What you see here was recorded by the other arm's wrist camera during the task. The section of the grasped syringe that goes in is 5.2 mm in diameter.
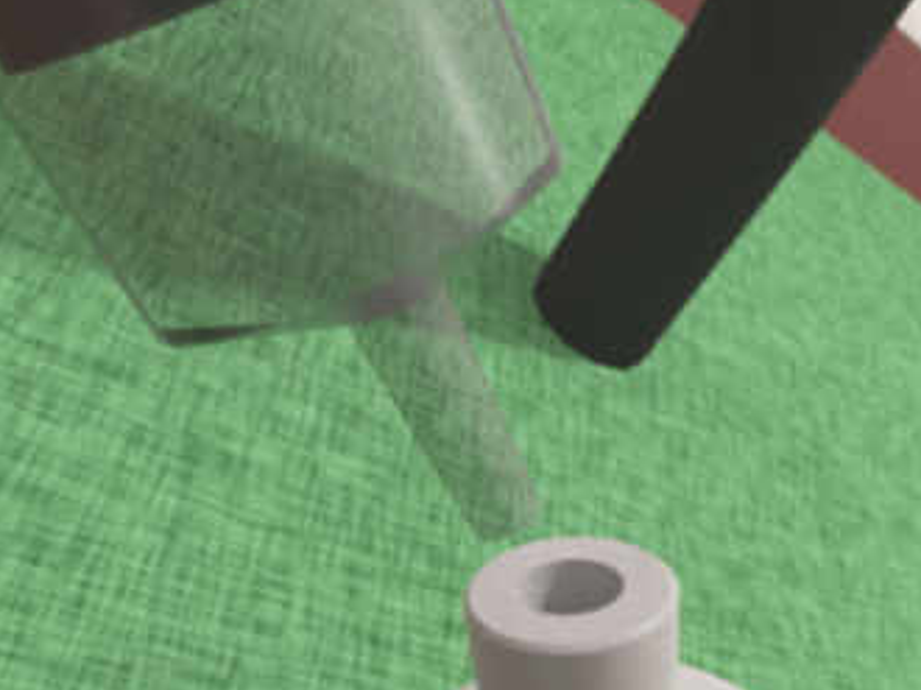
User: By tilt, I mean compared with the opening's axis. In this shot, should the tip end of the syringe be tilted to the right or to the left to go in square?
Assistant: It should be tilted to the left.
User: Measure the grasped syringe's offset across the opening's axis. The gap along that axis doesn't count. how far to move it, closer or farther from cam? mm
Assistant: farther, 1.2 mm
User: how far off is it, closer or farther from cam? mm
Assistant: closer, 1.2 mm
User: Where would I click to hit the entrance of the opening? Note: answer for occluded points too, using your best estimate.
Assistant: (570, 586)
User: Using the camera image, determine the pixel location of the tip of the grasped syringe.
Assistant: (508, 519)
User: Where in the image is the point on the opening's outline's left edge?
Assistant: (516, 591)
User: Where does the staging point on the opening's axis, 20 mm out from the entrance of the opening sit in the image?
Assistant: (542, 251)
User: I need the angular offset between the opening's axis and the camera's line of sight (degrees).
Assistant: 58°
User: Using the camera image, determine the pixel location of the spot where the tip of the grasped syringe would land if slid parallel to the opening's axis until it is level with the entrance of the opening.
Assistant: (518, 601)
